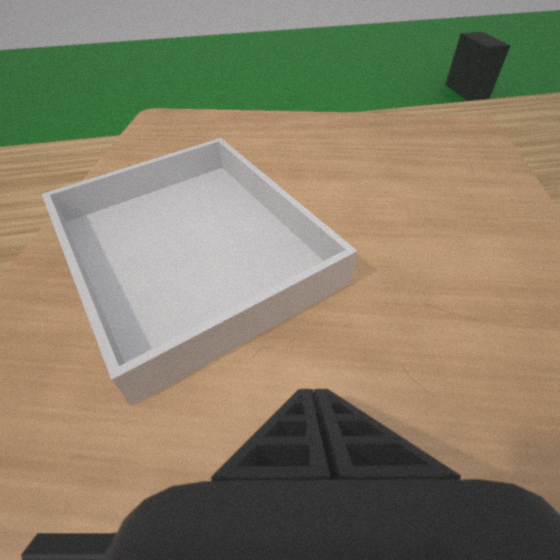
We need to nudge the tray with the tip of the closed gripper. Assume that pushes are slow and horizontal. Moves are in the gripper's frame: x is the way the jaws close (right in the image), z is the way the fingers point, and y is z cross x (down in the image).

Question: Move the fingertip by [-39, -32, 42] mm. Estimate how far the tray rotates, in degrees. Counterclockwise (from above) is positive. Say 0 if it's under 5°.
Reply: 0

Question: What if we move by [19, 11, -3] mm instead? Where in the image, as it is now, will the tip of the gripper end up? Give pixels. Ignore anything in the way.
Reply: [364, 436]
